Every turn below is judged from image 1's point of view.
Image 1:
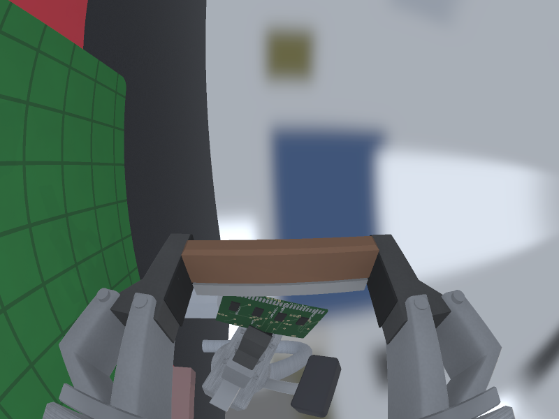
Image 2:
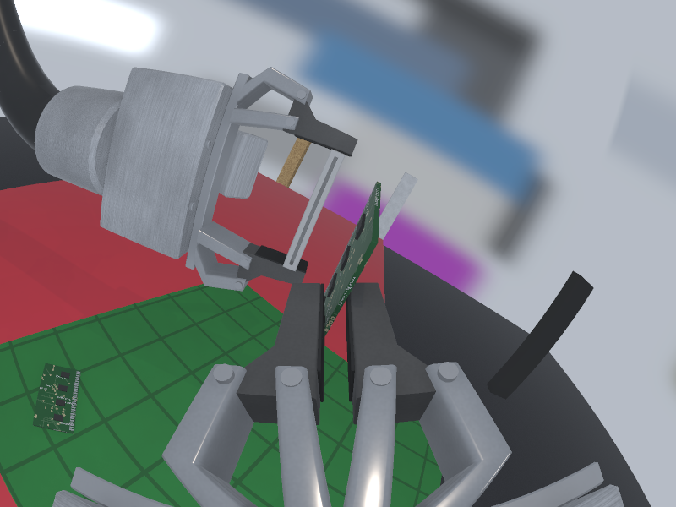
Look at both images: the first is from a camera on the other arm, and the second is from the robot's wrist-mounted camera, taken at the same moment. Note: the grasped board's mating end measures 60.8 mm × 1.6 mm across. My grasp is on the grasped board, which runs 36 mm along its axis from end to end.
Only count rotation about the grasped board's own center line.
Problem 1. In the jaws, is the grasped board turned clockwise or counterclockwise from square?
counterclockwise
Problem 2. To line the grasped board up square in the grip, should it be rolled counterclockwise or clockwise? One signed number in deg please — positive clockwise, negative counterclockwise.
19
